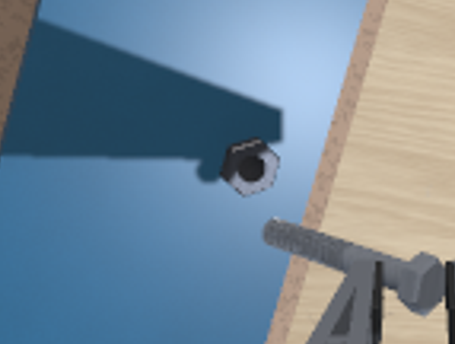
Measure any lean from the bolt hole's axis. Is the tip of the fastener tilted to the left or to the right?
The tip is tilted to the left.

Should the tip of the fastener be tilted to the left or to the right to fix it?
The tip should be tilted to the right.

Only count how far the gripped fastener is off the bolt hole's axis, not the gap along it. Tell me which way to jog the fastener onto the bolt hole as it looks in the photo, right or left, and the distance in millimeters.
Right, 1 millimeter

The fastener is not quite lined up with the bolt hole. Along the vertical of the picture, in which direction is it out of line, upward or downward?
Downward

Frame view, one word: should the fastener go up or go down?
up
